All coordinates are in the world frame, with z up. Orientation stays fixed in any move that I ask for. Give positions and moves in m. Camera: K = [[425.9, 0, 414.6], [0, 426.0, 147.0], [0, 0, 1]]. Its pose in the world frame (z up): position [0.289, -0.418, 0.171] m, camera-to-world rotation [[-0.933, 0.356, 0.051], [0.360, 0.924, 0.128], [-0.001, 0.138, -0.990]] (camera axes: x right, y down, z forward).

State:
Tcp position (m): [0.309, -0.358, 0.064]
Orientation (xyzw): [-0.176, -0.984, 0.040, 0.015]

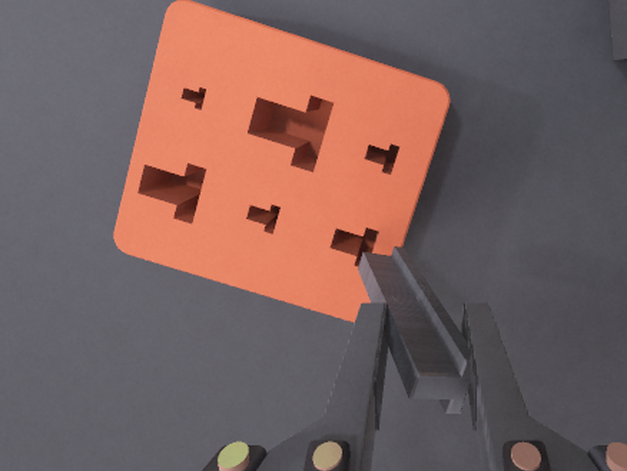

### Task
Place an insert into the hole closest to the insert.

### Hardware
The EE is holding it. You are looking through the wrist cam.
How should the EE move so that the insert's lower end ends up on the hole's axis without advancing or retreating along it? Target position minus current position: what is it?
[0.008, -0.007, 0.000]
